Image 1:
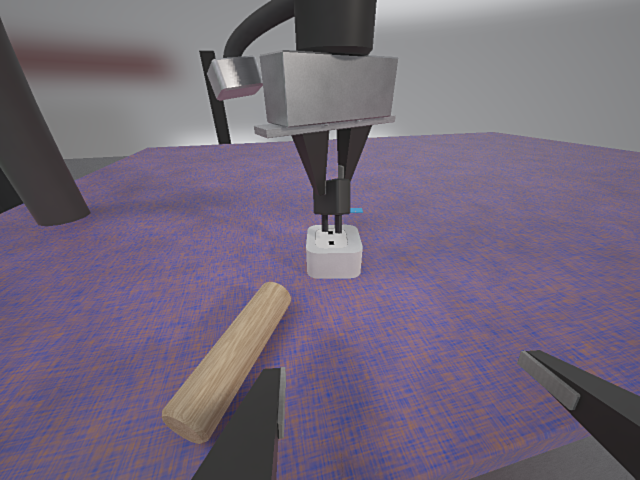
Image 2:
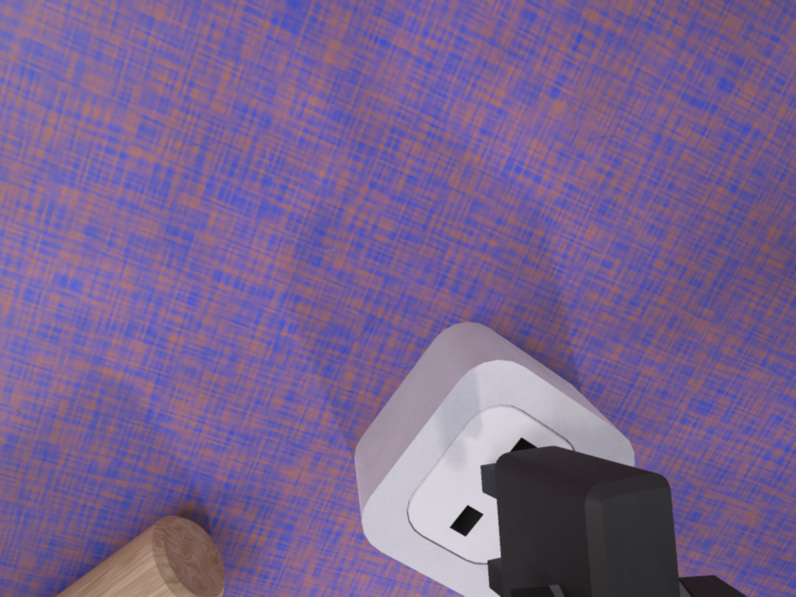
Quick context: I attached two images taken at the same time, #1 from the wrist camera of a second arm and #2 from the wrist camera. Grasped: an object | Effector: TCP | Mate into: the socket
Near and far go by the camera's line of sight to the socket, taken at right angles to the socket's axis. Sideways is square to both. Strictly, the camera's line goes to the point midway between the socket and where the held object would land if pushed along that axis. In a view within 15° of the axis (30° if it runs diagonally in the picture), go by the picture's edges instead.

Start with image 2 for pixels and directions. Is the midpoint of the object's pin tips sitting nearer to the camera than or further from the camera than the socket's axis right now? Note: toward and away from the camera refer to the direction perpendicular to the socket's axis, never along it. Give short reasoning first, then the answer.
Image 2: tip at x=491, y=524, socket at x=493, y=487
Image 1: tip at x=331, y=232, socket at x=331, y=237
Let g be the gap along the axis, d the offset away from image 2's camera, and s the offset to the right in image 2
s ≈ -4.2 mm
In image 2 it looks 7.0 mm out along the axis: 0.6 g + 0.8 d + 0.02 s = 7.0
In image 1 it looks 4.9 mm out along the axis: 0.87 g - 0.22 d + 0.44 s = 4.9
Solving: g = 8.4 mm, d = 2.6 mm
Final answer: further

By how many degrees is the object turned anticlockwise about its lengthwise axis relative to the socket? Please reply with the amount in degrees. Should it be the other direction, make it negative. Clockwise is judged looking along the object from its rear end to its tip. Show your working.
Across its tip, its midline runs from x=486, y=463 to x=495, y=585
Matched to the socket, that would run from x=517, y=469 to x=463, y=581
So it's rolled about 35° anticlockwise
Final answer: 35

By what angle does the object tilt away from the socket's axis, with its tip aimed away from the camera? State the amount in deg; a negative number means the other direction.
12
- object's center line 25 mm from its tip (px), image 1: x=331, y=207
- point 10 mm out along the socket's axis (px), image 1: x=331, y=229
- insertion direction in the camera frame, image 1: [0.01, 0.86, 0.51]
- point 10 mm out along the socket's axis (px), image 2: x=505, y=512
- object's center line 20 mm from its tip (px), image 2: x=538, y=551
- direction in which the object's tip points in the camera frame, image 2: [-0.33, 0.07, 0.94]
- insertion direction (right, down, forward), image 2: [-0.13, -0.26, 0.96]
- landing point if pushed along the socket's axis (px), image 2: x=481, y=503
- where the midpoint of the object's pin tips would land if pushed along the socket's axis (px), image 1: x=331, y=240

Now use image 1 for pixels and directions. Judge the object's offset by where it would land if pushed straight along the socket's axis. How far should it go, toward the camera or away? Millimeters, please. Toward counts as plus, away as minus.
-4.9 mm

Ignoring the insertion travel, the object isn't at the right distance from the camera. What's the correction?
Move it farther from the camera.
